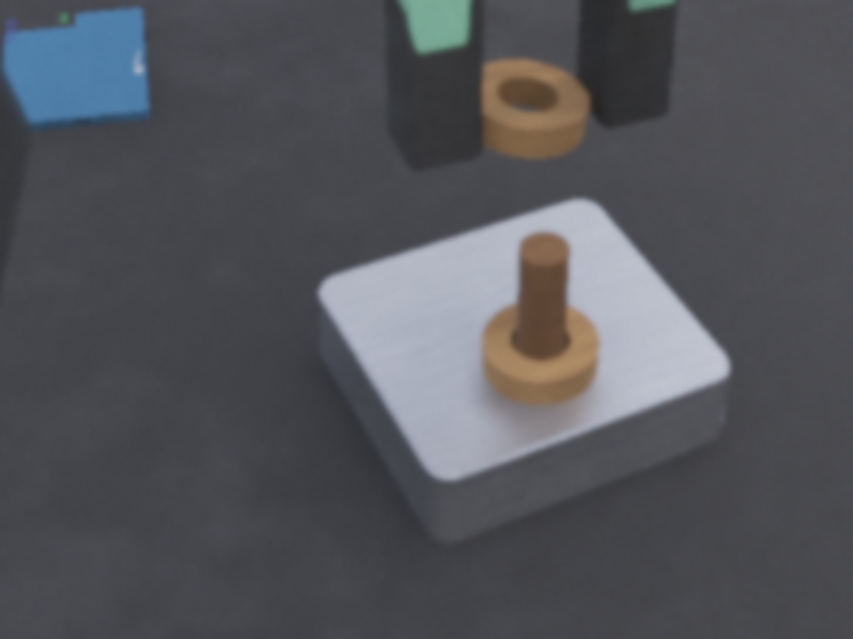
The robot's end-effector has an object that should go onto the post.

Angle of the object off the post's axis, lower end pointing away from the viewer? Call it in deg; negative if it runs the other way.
-2
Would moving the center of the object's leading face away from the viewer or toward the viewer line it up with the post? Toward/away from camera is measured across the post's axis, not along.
toward
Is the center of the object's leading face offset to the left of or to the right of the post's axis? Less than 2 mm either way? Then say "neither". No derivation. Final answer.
left
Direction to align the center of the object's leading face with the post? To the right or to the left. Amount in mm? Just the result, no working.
right, 3.4 mm
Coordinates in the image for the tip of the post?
[544, 248]
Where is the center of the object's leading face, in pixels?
[522, 123]
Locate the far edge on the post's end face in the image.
[545, 231]
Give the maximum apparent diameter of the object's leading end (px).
123 px
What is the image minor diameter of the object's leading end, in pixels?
69 px
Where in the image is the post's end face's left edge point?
[518, 247]
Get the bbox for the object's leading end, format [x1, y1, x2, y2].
[461, 88, 583, 159]
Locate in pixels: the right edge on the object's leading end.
[583, 131]
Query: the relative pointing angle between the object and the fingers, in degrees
7 degrees
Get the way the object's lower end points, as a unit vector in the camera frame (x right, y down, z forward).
[-0.16, 0.84, 0.52]
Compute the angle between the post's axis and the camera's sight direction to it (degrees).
49 degrees
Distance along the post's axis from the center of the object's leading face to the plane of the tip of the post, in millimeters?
13.3 mm
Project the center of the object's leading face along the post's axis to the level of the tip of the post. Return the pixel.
[520, 203]
